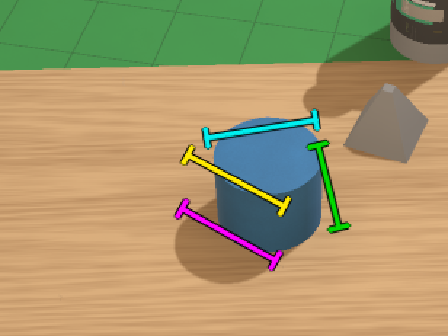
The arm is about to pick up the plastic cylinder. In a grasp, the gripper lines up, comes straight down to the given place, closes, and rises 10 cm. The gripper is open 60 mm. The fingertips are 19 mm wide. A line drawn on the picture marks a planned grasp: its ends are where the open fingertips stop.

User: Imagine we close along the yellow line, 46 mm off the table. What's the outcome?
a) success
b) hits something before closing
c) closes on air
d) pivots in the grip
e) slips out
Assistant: c
